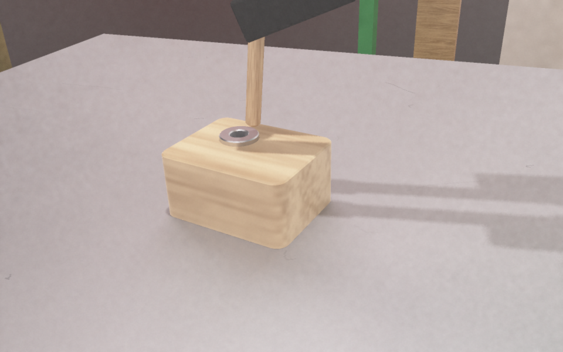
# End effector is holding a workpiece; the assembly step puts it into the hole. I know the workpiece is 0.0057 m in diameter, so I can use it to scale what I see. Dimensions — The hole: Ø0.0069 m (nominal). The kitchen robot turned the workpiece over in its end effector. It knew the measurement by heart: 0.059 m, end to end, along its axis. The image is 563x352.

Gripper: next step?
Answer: Swing the workpiece's back end 5° to the left and 3° away from the viewer, pivoting on its tip. Shift the workpiece 5.4 mm to the left and 1.0 mm away from the viewer. Then slide it straight in.
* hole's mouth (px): (238, 133)
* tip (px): (252, 124)
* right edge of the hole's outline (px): (248, 132)
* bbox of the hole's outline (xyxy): [229, 129, 248, 137]
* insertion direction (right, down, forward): [0.03, 0.88, 0.47]
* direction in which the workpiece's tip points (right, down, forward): [-0.06, 0.86, 0.50]
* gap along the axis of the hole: 3.7 mm
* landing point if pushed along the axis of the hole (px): (253, 133)
